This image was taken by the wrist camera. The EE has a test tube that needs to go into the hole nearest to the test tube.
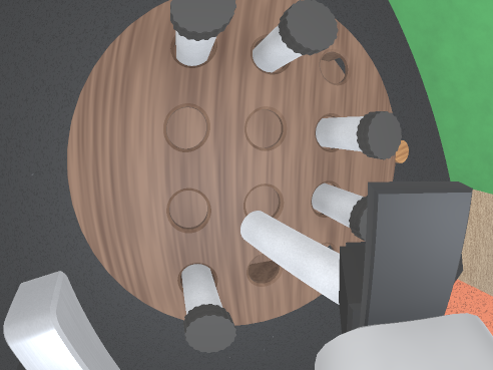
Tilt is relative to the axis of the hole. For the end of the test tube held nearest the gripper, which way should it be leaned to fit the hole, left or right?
left

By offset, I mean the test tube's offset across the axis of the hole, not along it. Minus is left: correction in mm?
8.9 mm

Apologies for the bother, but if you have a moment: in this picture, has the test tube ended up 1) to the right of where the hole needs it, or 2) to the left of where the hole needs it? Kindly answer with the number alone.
2

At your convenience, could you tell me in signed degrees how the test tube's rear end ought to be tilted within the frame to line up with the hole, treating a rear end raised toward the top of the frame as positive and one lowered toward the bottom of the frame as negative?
+7°

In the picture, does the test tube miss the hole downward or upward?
It misses downward in the picture.

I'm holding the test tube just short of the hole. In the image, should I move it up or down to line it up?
up
